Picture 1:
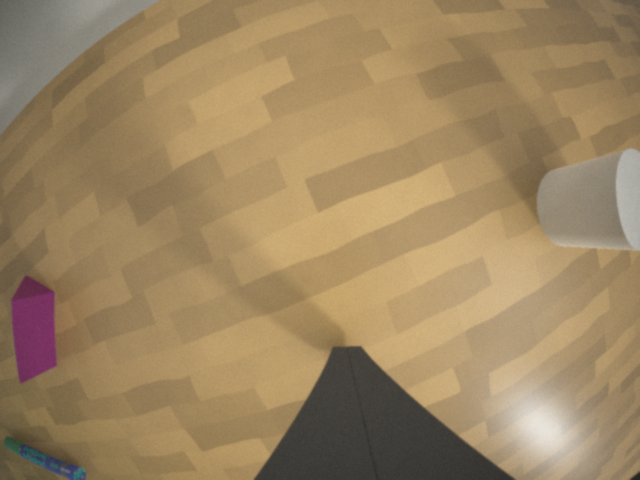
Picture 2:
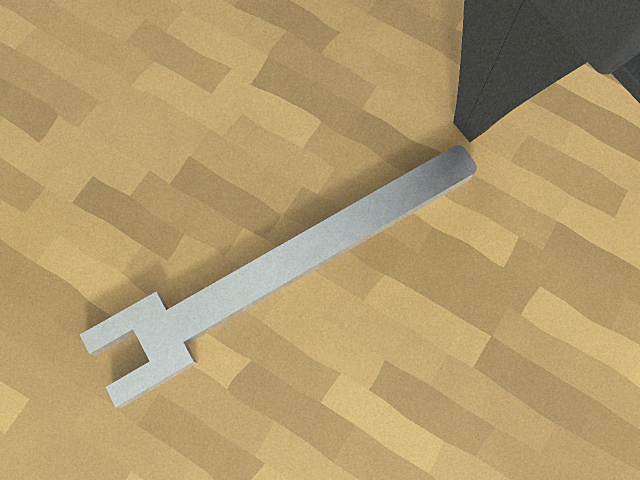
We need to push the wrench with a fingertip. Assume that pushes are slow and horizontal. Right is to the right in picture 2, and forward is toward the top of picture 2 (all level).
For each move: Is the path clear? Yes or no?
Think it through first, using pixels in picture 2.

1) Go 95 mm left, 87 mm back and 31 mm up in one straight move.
Path of the gripper's tip: (468, 128) to (272, 287)
Height above the table: 4 mm to 35 mm
After 7 mm, a finger hits the wrench at (462, 148).
Answer: No
